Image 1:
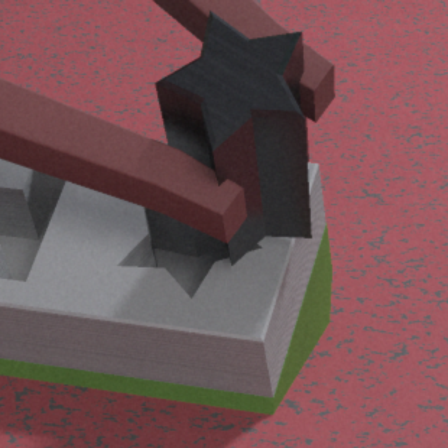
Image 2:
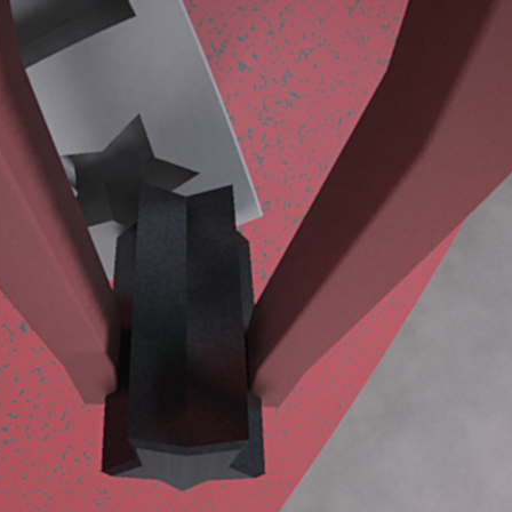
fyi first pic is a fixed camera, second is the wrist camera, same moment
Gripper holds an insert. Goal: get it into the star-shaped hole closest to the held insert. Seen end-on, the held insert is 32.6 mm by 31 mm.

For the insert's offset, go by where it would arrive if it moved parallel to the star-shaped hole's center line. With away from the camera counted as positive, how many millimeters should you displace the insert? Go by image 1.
-3.2 mm
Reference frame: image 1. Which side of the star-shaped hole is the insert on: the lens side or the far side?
the far side
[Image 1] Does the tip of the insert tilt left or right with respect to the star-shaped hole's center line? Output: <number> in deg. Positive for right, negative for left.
-1
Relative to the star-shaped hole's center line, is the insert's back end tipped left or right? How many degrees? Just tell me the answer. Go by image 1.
1 degree right
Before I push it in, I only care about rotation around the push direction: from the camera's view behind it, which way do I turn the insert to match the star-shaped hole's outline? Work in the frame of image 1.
Counterclockwise
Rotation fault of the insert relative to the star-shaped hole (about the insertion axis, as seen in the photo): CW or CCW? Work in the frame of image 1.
CW
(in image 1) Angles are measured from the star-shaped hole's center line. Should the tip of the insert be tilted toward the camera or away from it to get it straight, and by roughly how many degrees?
Toward the camera, 17°
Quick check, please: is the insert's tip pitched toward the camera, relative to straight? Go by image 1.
No
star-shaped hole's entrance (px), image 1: (188, 238)
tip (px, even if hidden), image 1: (252, 204)
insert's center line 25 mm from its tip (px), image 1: (246, 156)
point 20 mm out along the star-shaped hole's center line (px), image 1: (176, 182)
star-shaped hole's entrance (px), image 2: (121, 184)
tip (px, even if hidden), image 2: (184, 220)
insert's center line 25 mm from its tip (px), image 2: (184, 305)
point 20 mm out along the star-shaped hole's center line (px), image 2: (133, 233)
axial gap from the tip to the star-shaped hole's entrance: 3.9 mm
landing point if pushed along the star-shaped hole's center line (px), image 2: (180, 211)
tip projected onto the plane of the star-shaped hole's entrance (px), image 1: (254, 215)
